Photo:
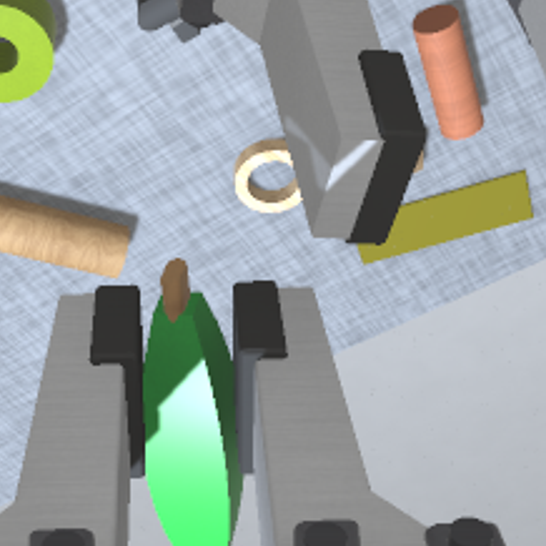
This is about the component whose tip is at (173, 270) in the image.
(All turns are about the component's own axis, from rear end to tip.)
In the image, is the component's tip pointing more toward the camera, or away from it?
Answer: toward

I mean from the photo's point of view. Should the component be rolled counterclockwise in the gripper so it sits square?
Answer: yes

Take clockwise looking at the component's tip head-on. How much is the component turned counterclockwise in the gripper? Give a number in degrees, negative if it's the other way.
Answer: -15.0

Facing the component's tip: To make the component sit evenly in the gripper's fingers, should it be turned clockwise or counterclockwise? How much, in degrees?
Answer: 15.0° counterclockwise

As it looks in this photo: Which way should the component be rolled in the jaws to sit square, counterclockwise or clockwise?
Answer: counterclockwise
